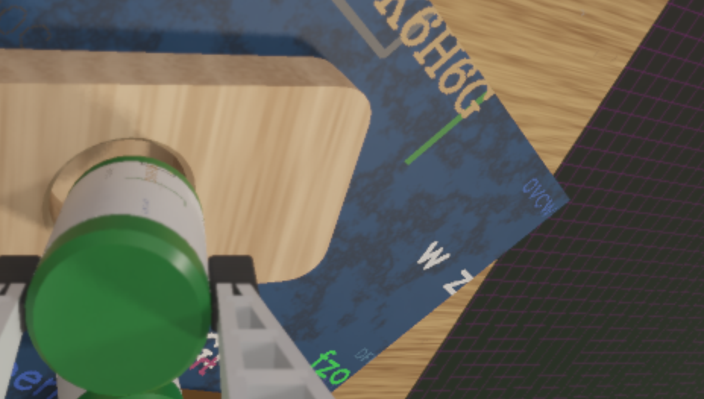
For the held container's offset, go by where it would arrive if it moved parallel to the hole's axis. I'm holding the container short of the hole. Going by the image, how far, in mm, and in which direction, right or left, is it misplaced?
2.1 mm, right

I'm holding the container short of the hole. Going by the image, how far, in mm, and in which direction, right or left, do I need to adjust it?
2.1 mm, left

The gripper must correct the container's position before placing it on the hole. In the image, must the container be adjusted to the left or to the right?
To the left

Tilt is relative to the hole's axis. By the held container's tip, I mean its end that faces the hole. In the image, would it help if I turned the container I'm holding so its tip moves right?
No

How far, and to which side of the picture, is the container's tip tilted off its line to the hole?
12° to the right

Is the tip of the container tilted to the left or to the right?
The tip is tilted to the right.

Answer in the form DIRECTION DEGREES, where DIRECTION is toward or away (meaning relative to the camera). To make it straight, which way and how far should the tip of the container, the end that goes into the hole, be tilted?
toward 18
